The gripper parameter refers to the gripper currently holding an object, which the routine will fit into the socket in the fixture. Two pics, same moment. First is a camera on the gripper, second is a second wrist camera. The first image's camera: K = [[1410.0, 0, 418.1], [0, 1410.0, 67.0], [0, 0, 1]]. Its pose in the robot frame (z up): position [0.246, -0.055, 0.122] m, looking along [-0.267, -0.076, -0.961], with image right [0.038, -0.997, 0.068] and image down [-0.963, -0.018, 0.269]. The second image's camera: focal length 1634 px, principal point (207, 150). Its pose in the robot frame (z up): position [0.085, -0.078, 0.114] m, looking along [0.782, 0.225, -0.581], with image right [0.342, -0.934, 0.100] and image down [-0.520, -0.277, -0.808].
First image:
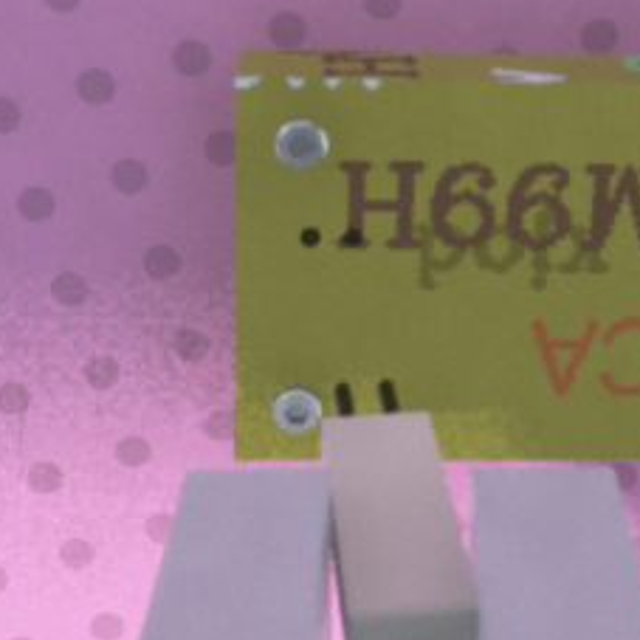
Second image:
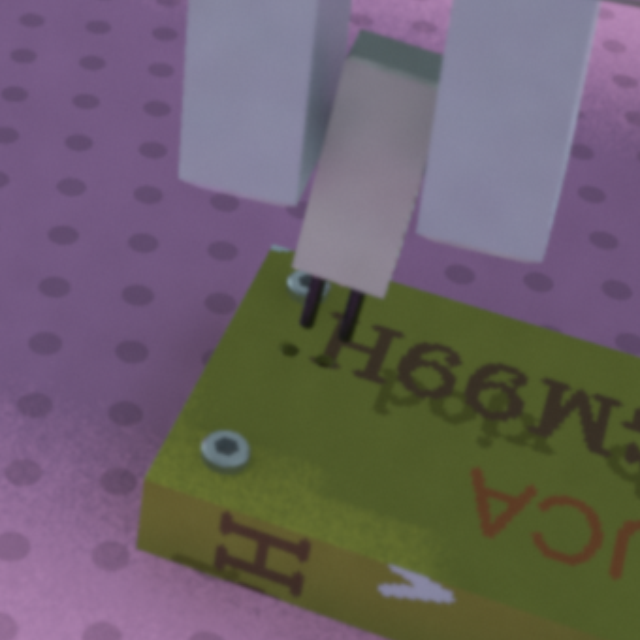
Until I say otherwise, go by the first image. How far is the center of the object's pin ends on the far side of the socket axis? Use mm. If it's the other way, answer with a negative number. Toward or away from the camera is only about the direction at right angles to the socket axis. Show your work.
The first image: tip at (364, 388), socket at (331, 238)
The second image: tip at (325, 330), socket at (307, 353)
Let g be the gap along the axis, d the offset away from the first image's camera, and s the offset to the right in the first image
s ≈ 2.2 mm
In the first image it looks 12.0 mm out along the axis: 0.38 g + 0.92 d - 0.02 s = 12.0
In the second image it looks 2.3 mm out along the axis: 0.74 g - 0.66 d - 0.08 s = 2.3
Solving: g = 11.0 mm, d = 8.6 mm
Answer: 8.6
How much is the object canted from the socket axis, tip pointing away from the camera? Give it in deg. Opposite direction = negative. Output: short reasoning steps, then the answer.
Tip at (364, 388)
20 mm back along its center line: (394, 543)
If it were straight, that would be at (373, 535)
The difference has a component of 10.1 px further from the camera
At about 13.1 px/mm, that's 10.1 / 13.1 = 0.8 mm
Its back end leans asin(0.8 / 20) = 2° that way, so its tip points nearer to the camera
Answer: -2
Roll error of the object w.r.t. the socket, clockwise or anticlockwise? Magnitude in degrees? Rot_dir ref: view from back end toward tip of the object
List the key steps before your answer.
Across its tip, its midline runs from (334, 390) to (394, 386)
Matched to the socket, that would run from (334, 389) to (394, 387)
So it's rolled about 2° anticlockwise
Answer: anticlockwise, 2°
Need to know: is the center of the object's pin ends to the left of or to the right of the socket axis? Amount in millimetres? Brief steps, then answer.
Tip at (364, 388), socket at (331, 238)
Gap along the axis ≈ 10.9 mm
Pushed straight in, it lands at (360, 327)
Its miss has a component of 25.3 px to the right
Scale that way ≈ 11.56 px/mm
Offset = 25.3 / 11.56 = 2.2 mm
Answer: right, 2.2 mm
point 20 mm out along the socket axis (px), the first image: (333, 345)
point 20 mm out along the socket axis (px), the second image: (337, 186)
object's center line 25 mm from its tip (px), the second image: (390, 104)
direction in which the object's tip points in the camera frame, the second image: [-0.15, 0.77, 0.62]
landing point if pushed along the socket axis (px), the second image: (308, 419)
